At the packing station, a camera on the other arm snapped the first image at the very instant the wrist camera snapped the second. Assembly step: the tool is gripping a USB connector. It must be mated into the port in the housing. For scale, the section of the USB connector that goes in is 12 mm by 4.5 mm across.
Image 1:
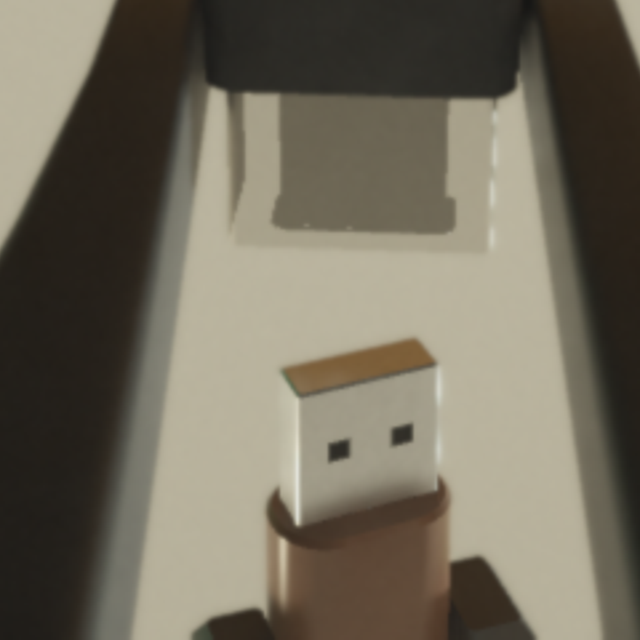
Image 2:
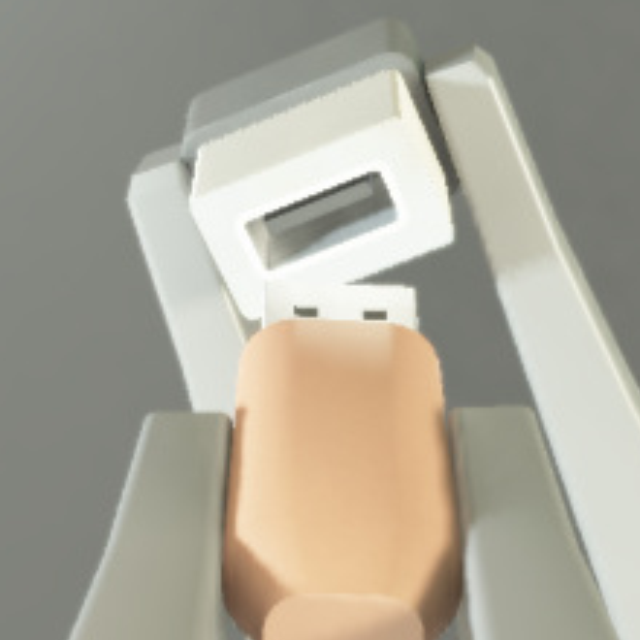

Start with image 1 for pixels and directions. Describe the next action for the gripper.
Twist the USB connector 26 deg anticlockwise, as seen from its back end. Shift the USB connector 3 mm away from the viewer. Then slide it straight in.
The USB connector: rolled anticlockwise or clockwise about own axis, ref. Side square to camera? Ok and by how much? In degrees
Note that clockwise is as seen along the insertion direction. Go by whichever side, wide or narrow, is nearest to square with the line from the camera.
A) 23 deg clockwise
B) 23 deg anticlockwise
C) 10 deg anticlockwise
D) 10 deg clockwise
A
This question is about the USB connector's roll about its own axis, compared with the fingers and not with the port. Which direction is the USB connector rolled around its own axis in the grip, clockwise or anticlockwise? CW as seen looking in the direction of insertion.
clockwise
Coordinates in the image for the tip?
[359, 364]
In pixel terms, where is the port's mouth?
[364, 211]
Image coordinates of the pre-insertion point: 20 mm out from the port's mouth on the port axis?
[362, 432]
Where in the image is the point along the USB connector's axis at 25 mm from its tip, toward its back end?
[358, 627]
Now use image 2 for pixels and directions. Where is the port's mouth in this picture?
[322, 221]
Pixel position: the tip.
[338, 308]
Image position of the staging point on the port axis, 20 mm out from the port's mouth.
[321, 321]
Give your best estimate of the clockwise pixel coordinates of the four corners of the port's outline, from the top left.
[241, 222], [379, 167], [402, 219], [266, 273]
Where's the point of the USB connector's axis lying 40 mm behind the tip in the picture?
[342, 578]
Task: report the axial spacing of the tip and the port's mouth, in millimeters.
12 mm
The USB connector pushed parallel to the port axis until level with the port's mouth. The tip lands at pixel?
[337, 251]
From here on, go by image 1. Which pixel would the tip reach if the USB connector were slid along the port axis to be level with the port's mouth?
[360, 230]
